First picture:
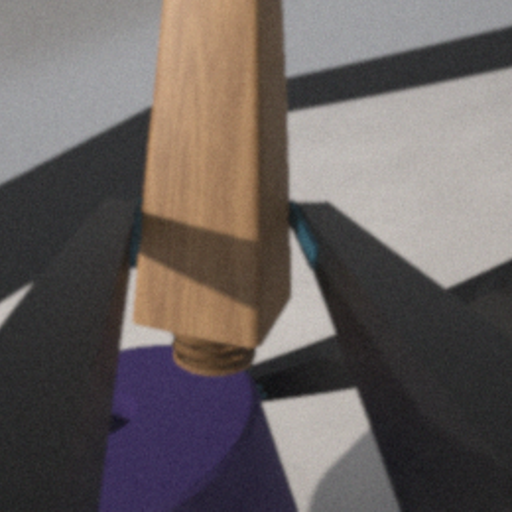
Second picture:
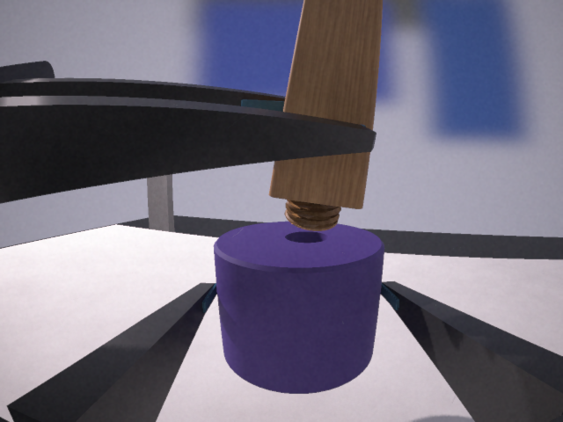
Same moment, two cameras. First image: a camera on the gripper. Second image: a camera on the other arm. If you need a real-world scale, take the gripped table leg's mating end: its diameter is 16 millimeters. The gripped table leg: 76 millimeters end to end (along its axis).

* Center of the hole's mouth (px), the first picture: (99, 415)
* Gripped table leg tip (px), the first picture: (213, 356)
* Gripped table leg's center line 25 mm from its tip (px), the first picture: (218, 235)
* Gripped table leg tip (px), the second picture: (311, 218)
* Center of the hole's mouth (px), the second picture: (306, 236)
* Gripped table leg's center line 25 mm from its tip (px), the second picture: (324, 133)
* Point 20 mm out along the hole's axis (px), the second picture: (307, 186)
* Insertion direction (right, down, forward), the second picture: [0.00, 0.99, 0.16]
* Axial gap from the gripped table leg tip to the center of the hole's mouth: 14 mm
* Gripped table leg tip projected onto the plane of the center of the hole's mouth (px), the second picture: (310, 263)
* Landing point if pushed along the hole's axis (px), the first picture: (233, 411)
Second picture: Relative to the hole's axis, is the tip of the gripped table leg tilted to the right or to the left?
Left
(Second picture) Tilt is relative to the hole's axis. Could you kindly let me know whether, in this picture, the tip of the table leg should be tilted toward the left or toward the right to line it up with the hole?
The tip should be tilted toward the right.
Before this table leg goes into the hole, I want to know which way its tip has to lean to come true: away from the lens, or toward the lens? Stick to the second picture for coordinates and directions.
Toward the lens
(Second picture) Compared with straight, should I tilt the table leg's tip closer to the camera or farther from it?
Closer to the camera.
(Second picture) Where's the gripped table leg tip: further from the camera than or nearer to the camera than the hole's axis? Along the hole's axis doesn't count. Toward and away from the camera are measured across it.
Nearer
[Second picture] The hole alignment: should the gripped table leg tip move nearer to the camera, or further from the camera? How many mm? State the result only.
30 mm further
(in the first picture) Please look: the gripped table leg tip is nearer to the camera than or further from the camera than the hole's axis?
Nearer
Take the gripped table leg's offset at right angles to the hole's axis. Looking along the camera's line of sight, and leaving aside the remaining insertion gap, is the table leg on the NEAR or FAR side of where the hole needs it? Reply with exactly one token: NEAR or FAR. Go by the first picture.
NEAR
